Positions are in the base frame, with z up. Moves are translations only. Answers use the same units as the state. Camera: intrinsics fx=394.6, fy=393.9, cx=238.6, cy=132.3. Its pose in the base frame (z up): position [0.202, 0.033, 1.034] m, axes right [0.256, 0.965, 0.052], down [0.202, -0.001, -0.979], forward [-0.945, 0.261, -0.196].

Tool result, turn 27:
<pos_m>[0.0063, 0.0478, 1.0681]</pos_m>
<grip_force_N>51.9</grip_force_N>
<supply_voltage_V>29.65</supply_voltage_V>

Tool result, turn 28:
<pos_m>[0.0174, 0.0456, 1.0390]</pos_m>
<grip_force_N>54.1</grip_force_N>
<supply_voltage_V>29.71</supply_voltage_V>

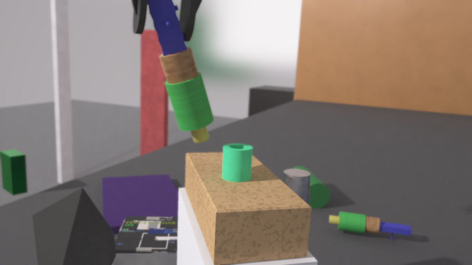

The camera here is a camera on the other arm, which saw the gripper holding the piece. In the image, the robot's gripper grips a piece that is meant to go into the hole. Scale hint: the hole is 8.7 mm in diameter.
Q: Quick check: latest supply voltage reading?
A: 29.71 V
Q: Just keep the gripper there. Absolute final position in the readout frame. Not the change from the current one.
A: [0.0174, 0.0456, 1.0390]
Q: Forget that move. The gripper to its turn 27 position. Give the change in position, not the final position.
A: [-0.0111, 0.0022, 0.0291]
